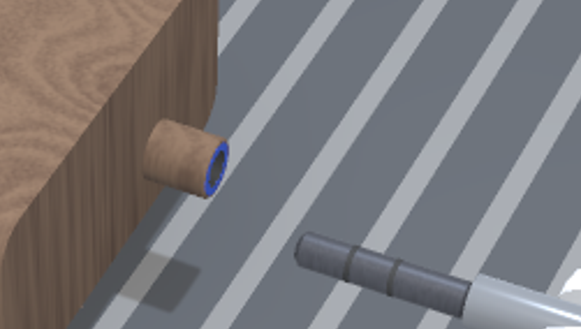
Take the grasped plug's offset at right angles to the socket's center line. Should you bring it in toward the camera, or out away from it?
Out away from it
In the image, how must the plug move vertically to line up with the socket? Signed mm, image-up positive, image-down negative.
+8.1 mm
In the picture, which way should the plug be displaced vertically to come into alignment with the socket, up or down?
Up
